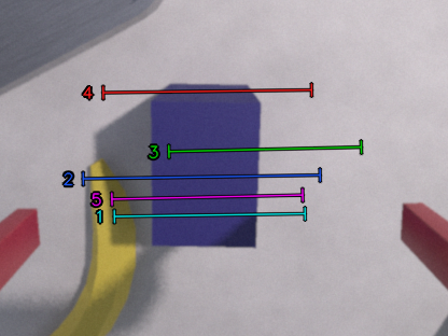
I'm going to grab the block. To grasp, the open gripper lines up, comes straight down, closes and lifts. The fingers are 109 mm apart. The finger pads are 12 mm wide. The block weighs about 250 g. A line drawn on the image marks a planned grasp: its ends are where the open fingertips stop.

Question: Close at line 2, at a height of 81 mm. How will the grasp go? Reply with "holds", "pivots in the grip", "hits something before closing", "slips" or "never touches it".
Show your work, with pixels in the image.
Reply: Open fingertips: (83, 178) and (320, 175)
Way in: clear.
Between the pads: nothing. They close 4 mm short of it.
Answer: never touches it
